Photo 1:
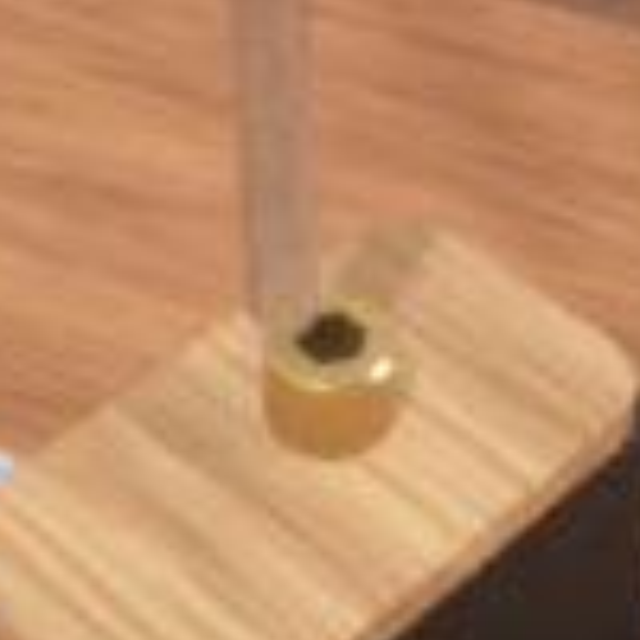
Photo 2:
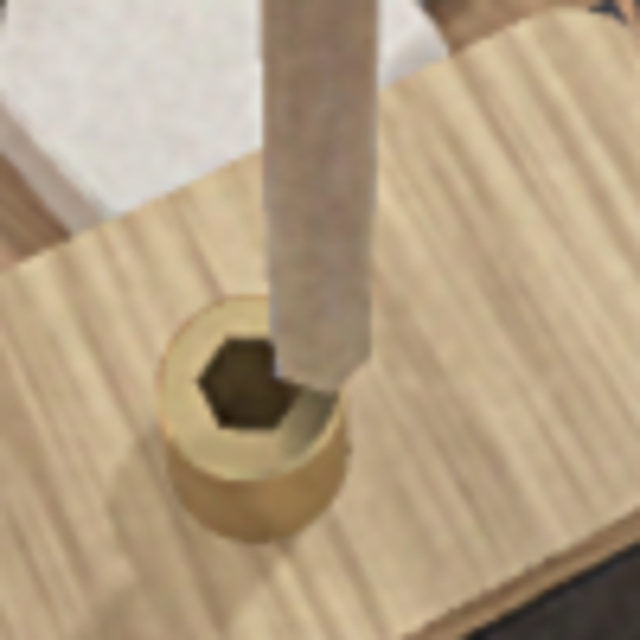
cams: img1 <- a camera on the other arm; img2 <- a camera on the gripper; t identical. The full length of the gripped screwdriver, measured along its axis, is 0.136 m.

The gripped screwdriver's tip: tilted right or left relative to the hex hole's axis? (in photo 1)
Right
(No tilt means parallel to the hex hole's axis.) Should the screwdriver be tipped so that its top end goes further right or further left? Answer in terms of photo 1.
right
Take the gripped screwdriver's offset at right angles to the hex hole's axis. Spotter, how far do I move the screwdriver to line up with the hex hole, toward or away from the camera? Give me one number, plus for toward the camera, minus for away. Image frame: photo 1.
-1.6 mm
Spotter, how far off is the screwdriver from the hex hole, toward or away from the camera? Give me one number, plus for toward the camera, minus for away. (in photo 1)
+1.6 mm
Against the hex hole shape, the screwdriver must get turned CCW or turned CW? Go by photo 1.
CCW
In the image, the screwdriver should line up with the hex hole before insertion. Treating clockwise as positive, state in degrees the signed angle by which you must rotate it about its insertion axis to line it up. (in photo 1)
-15°
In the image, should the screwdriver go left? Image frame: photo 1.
No
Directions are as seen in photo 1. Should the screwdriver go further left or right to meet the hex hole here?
right
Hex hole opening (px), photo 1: (330, 337)
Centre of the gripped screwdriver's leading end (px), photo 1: (283, 313)
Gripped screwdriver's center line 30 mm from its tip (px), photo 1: (271, 48)
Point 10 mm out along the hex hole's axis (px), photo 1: (332, 254)
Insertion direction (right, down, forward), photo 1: [-0.01, 0.87, 0.50]
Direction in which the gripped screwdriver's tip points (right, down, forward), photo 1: [0.03, 0.86, 0.50]
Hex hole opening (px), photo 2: (250, 382)
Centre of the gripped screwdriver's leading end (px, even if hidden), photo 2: (320, 346)
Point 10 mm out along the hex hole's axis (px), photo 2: (242, 305)
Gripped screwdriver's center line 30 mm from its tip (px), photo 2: (320, 95)
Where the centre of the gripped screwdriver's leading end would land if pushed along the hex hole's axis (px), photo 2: (322, 379)
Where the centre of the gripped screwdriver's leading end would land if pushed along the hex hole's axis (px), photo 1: (283, 350)
